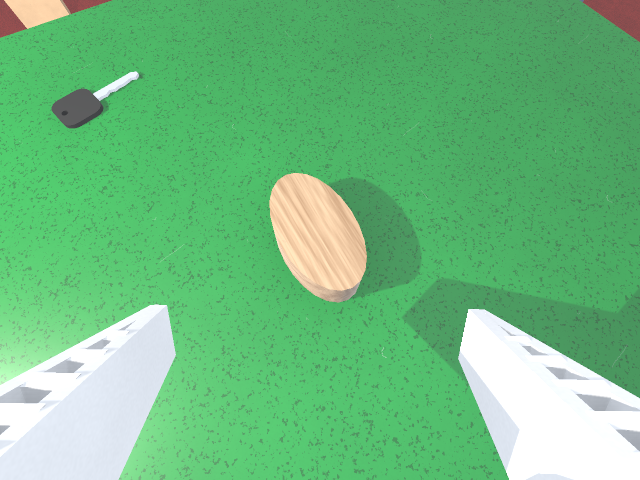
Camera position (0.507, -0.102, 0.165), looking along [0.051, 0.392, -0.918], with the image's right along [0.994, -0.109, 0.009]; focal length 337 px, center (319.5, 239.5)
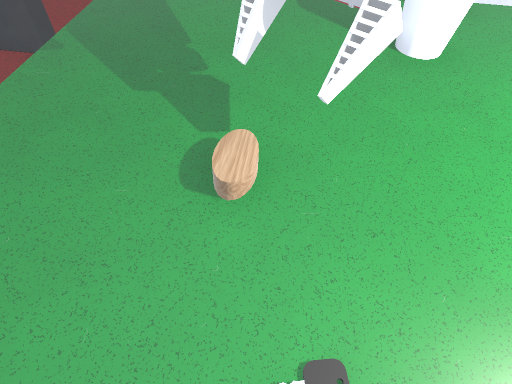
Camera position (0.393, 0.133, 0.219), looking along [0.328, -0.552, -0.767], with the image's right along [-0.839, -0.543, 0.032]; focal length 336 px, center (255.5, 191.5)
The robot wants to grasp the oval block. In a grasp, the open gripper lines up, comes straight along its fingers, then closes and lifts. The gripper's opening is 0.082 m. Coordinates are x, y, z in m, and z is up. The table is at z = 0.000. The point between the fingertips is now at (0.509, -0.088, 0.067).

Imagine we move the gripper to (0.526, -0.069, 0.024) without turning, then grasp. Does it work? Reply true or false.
false

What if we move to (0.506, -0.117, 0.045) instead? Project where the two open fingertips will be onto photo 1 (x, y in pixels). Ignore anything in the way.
(185, 437) and (452, 441)

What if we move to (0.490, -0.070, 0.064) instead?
(118, 278) and (383, 282)
